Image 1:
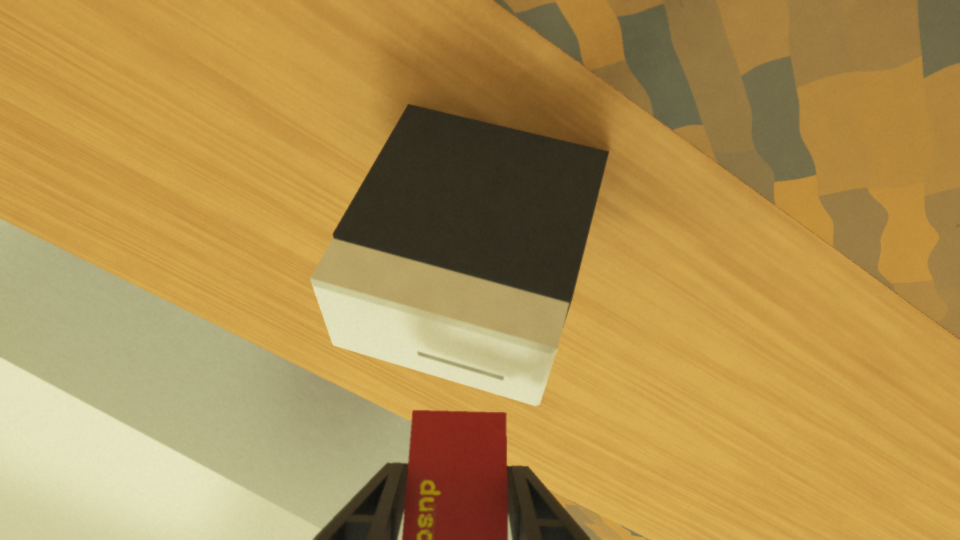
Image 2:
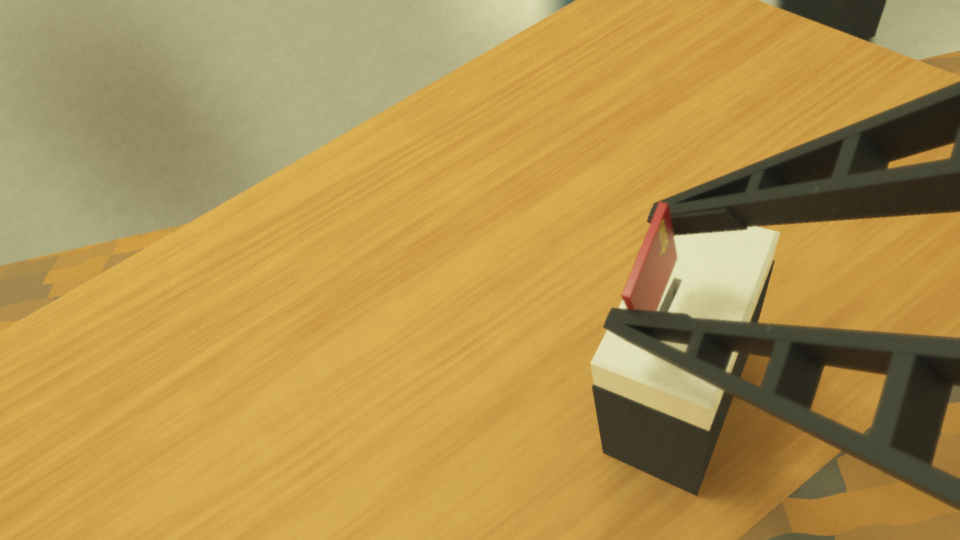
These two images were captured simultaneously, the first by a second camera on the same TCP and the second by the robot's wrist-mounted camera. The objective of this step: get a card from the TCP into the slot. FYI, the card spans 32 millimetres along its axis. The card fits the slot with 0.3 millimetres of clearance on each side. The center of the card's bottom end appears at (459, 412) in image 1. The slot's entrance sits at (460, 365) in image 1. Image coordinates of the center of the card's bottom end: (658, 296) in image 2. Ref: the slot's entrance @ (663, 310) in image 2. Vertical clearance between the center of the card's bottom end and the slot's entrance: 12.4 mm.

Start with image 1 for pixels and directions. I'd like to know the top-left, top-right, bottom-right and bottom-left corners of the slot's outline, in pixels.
(417, 350), (504, 376), (503, 380), (417, 355)
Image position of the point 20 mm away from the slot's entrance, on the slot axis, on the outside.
(435, 435)
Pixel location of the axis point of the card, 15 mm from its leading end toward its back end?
(457, 471)
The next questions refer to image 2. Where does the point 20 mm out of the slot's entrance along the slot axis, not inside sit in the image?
(665, 268)
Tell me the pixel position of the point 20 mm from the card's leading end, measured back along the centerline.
(650, 268)
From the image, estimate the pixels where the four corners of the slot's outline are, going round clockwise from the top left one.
(673, 277), (682, 279), (652, 346), (643, 342)
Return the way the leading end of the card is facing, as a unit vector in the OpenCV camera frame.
[0.36, 0.37, 0.86]
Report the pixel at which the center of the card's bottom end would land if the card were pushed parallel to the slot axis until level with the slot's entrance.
(658, 320)
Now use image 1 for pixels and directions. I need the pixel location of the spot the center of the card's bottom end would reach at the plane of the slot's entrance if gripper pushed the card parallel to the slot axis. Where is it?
(473, 370)
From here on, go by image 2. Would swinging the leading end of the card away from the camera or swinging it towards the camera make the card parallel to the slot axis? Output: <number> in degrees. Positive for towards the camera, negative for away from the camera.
15
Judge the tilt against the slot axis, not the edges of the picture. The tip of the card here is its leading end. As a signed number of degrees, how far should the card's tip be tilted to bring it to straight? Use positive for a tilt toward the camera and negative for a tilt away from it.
+15°
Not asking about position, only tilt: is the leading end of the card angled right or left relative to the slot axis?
Right
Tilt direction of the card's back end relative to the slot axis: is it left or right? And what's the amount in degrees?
6 deg left
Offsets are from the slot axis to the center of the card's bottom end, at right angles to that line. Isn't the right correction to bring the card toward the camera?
No
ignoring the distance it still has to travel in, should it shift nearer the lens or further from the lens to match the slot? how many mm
further from the lens, 4 mm
